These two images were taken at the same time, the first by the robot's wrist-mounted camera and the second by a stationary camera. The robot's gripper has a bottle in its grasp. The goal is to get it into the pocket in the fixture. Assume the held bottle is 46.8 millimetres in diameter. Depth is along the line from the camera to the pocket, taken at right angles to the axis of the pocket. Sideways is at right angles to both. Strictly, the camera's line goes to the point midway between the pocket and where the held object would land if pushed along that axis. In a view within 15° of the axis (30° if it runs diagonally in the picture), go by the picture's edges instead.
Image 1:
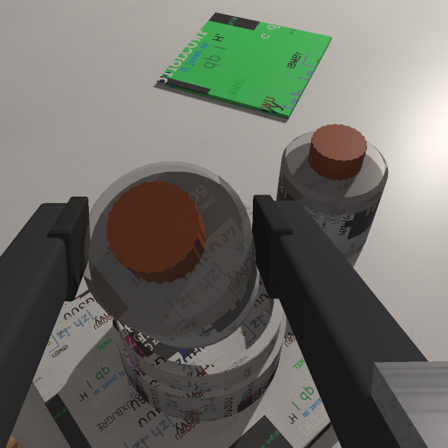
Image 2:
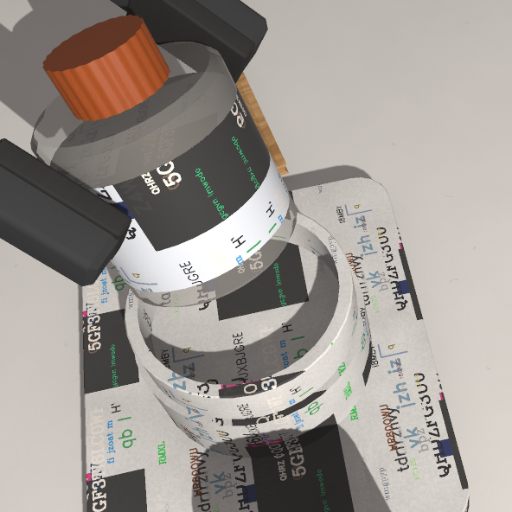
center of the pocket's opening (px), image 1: [197, 292]
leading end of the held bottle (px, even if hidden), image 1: [190, 277]
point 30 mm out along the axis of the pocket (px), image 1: [195, 243]
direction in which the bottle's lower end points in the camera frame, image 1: [0.18, 0.39, 0.90]
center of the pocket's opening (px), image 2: [238, 293]
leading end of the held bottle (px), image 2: [215, 249]
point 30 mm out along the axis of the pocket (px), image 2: [210, 227]
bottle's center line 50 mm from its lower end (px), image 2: [114, 78]
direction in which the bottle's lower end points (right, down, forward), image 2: [0.30, 0.70, 0.64]
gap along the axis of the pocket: 16 mm
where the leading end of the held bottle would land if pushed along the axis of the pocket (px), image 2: [230, 282]
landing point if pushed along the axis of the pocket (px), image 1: [192, 301]

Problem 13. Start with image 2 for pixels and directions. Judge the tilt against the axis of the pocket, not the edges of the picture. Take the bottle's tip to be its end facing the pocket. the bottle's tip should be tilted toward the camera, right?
no

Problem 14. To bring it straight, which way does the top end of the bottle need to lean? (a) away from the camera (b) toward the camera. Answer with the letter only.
b

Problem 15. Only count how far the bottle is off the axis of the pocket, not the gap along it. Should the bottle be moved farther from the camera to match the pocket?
No

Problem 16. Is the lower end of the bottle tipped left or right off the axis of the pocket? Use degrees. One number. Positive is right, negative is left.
6

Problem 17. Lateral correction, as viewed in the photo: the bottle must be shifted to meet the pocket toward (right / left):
Right

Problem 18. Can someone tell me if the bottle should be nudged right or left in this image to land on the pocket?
It should be nudged right.

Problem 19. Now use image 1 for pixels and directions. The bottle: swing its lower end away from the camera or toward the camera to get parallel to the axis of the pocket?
toward

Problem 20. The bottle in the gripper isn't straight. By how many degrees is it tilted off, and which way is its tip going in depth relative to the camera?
20°, tip away from the camera
